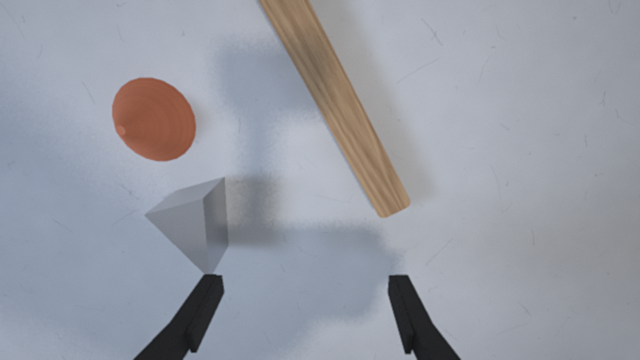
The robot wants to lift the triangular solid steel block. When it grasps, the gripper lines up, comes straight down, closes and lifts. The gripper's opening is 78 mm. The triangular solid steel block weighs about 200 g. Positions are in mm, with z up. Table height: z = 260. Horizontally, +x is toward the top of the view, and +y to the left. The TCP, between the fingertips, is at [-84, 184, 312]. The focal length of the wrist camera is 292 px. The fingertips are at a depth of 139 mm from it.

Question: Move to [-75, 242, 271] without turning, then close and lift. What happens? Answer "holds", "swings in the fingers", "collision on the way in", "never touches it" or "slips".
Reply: holds

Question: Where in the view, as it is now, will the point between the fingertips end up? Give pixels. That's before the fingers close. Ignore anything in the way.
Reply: [213, 223]

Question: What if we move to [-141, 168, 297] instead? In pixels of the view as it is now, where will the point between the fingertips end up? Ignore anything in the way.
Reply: [336, 345]
